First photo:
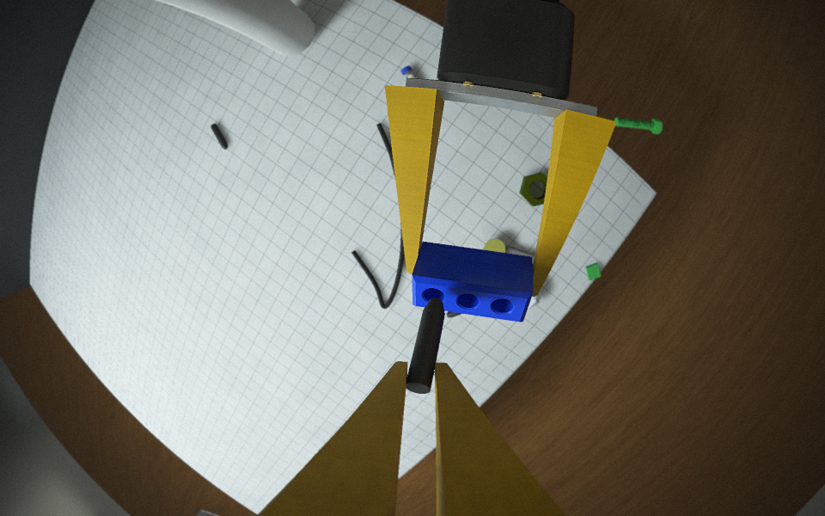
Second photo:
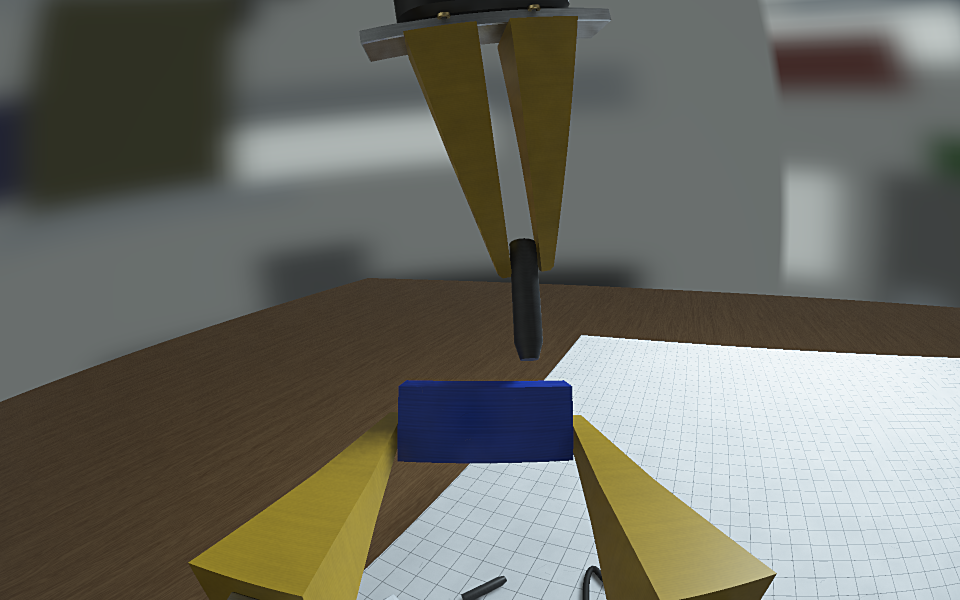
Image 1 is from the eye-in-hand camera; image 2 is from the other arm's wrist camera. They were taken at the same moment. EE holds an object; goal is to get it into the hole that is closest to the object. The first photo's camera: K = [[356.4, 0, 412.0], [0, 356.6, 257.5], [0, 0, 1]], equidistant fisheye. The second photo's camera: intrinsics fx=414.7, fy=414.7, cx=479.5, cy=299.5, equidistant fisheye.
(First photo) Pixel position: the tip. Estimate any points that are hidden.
(436, 302)
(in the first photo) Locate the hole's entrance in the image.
(433, 296)
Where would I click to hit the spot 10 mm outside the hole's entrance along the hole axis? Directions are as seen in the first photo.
(429, 311)
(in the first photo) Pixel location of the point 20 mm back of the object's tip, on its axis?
(429, 335)
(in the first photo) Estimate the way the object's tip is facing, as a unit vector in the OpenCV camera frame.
[0.20, -0.69, 0.69]
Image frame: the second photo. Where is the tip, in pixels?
(529, 359)
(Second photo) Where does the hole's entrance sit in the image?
(534, 382)
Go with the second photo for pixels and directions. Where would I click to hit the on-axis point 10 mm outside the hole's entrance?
(534, 356)
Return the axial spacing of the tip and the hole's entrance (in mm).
8
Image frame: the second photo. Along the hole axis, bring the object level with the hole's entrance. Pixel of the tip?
(529, 381)
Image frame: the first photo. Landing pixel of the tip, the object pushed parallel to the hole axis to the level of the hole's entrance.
(438, 290)
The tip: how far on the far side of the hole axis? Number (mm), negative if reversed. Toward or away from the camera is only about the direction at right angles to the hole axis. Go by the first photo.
-6
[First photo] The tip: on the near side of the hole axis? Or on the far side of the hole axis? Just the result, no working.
Near side
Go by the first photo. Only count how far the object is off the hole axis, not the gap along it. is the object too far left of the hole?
no
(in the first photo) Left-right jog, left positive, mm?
2 mm
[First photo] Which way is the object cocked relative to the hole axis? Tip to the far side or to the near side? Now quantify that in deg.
1.6° to the near side
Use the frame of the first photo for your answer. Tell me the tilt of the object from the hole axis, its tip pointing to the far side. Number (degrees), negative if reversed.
-1.6
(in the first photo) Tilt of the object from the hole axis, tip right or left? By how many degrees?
1.6° left
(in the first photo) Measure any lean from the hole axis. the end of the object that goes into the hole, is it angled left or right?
left
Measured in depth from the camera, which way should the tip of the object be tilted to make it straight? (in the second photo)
Away from the camera
